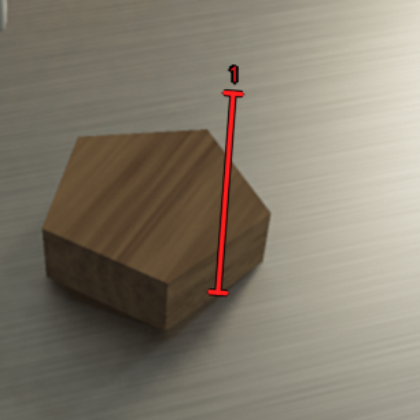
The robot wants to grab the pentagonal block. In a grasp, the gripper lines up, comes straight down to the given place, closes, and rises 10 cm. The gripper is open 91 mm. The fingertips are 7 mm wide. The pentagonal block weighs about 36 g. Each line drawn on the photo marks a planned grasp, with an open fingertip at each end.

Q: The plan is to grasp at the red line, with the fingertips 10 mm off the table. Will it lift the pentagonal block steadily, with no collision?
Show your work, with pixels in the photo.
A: Open fingertips: [218, 292] and [233, 93]
Way in: clear.
The fingers overlap it by 11 mm from their tips.
They only catch its edge, so the first finger pushes it aside.
Answer: No.
